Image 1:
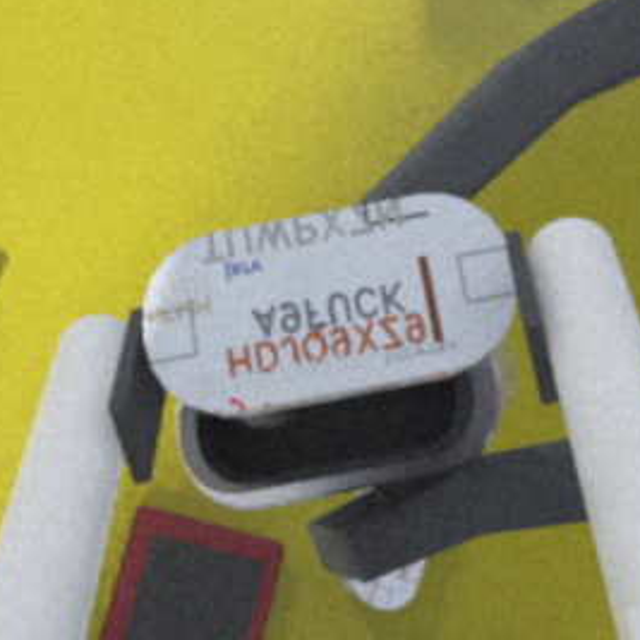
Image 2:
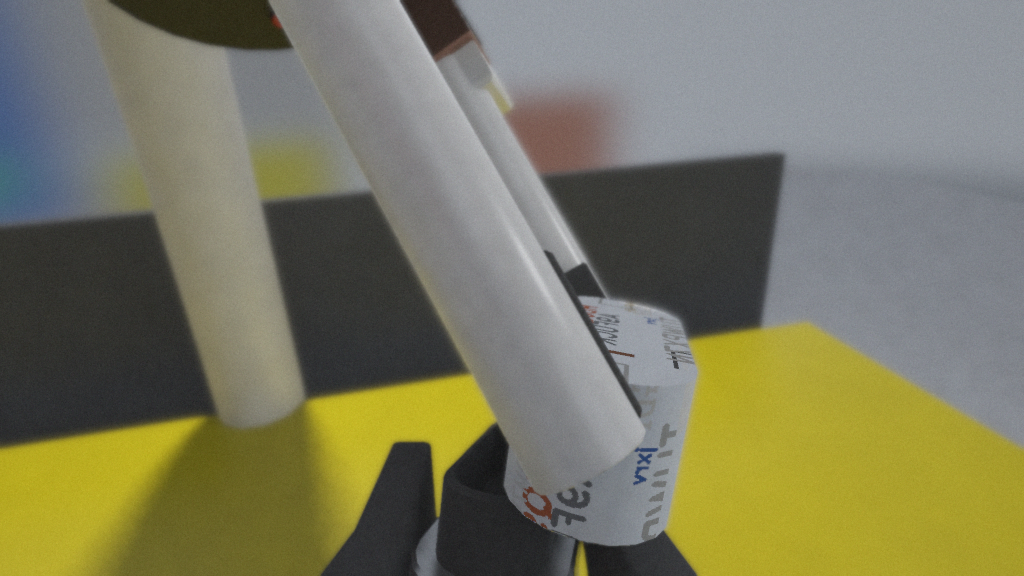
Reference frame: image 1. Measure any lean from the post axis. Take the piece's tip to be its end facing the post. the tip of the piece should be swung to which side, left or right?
right

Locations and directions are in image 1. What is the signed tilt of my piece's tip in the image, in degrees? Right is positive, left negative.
-7.9°

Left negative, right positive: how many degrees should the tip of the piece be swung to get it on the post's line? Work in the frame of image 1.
7.9°

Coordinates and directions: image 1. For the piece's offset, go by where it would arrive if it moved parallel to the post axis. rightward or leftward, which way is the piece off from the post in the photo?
rightward

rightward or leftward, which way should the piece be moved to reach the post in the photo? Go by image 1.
leftward

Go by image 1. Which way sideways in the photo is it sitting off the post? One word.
right

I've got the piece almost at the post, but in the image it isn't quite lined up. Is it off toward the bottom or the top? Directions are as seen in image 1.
top

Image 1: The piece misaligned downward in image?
No

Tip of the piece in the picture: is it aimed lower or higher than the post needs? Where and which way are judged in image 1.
lower

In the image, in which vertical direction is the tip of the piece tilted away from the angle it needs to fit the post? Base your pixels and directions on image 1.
Down
